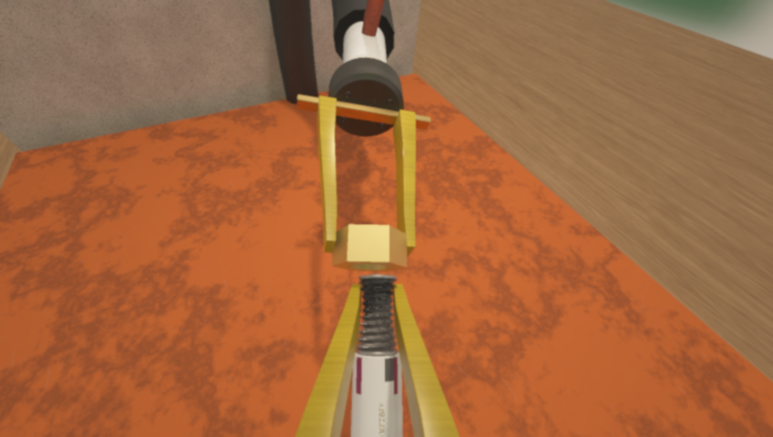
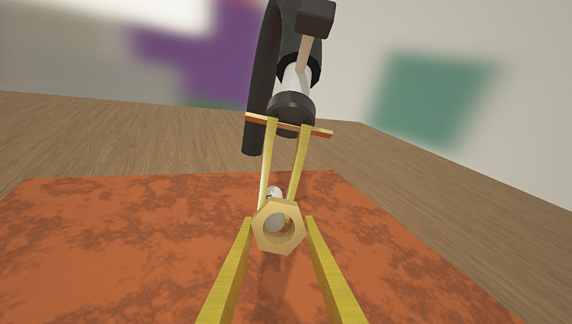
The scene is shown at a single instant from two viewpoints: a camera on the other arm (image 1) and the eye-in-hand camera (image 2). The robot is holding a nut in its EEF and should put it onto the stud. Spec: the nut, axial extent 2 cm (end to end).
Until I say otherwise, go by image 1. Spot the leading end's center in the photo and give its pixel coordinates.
[369, 267]

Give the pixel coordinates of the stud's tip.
[377, 276]

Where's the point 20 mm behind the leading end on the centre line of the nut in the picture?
[370, 234]

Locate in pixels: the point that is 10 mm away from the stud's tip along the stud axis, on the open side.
[377, 259]

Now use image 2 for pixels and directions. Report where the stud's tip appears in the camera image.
[272, 220]

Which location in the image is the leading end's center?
[278, 220]

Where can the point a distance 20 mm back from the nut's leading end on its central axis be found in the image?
[278, 228]

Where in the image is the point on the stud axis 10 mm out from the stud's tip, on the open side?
[272, 223]

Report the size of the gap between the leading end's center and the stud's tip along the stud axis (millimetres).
5.3 mm

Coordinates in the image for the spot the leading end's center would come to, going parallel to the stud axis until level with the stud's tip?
[278, 218]

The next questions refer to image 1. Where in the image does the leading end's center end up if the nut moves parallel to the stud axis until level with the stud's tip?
[369, 276]

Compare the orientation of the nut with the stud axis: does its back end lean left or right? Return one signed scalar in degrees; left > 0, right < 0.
-1

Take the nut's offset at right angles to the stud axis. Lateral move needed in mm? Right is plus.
5.1 mm

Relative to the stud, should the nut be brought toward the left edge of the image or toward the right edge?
It should be brought toward the right edge.

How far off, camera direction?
2.2 mm too close to the camera.

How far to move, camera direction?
2.2 mm away from the camera.
